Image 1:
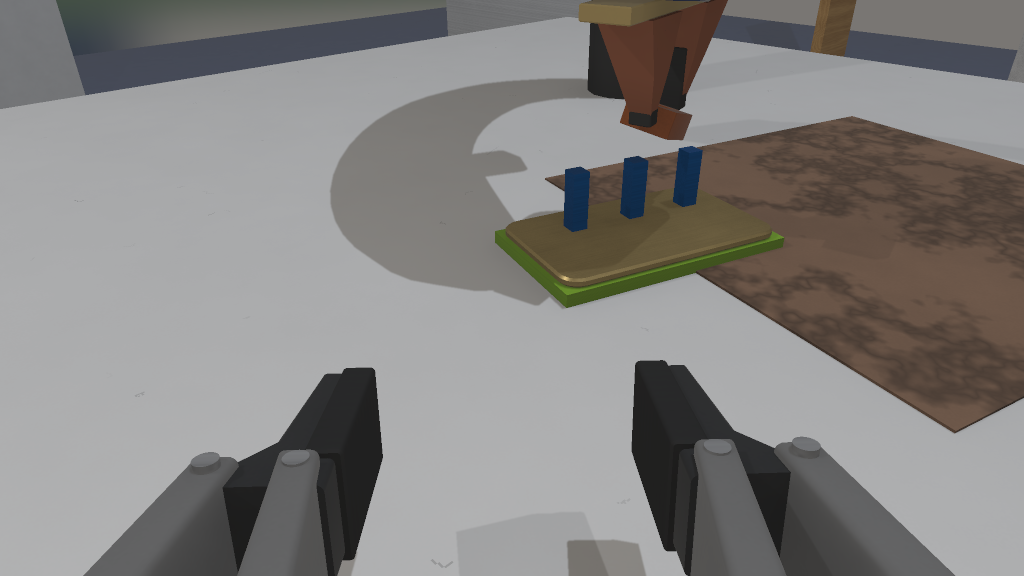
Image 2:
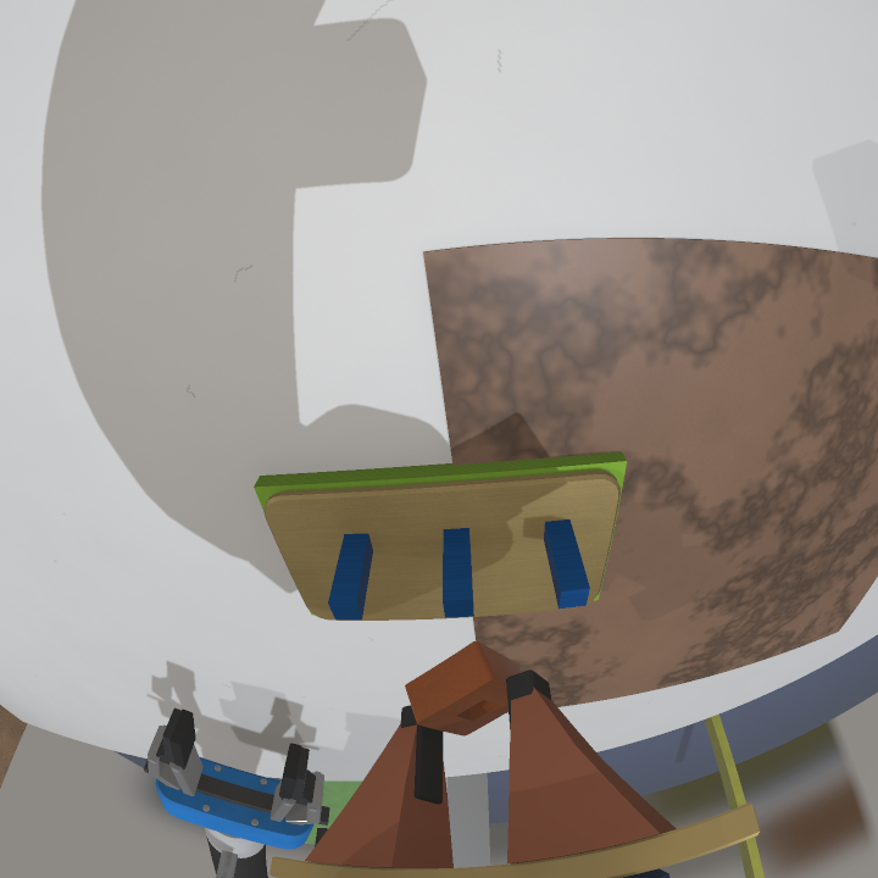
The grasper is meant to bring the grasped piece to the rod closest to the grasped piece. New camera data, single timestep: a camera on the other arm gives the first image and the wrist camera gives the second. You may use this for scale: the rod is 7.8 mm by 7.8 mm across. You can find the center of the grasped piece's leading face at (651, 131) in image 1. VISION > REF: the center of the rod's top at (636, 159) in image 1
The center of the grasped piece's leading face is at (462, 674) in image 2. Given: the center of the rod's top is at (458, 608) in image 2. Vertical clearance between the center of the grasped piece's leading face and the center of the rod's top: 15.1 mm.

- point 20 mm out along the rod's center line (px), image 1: (639, 115)
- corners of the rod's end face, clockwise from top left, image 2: (442, 600), (472, 599), (474, 616), (445, 617)
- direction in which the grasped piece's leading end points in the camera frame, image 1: [-0.28, 0.89, 0.35]
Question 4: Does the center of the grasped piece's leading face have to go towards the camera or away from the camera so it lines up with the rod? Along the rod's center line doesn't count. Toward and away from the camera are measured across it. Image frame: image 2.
towards
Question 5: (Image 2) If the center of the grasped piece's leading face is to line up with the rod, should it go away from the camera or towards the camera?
towards
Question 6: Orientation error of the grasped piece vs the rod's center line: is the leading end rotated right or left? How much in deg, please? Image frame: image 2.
left, 19 deg
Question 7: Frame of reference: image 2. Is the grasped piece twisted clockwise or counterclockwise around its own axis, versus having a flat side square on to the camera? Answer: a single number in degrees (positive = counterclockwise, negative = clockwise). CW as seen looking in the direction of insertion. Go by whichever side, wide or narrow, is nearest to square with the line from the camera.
23
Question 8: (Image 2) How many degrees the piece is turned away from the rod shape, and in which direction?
30° counterclockwise
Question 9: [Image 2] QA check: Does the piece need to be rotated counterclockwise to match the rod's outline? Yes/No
No
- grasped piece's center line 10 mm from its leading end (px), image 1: (659, 108)
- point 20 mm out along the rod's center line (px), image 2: (459, 675)
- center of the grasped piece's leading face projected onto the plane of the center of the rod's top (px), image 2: (461, 627)
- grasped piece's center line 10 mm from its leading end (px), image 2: (476, 706)
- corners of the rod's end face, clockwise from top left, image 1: (624, 158), (638, 155), (648, 160), (634, 163)
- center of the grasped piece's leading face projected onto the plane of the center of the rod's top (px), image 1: (648, 165)
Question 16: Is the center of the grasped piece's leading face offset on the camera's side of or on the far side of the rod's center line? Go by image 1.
camera's side
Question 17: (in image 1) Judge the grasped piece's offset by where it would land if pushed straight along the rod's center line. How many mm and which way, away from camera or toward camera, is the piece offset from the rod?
7.0 mm toward the camera.
